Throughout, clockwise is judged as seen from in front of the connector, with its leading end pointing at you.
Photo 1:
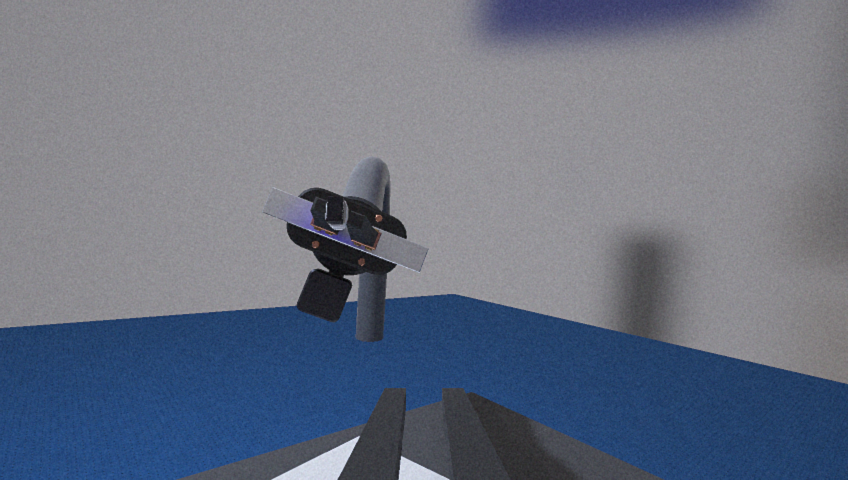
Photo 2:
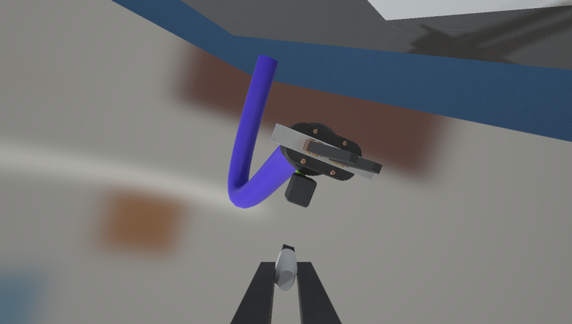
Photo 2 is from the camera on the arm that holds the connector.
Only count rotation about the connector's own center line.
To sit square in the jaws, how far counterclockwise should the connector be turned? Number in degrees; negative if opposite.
-18
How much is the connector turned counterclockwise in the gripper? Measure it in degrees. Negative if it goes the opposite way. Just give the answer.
18
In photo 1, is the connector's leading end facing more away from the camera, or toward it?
toward
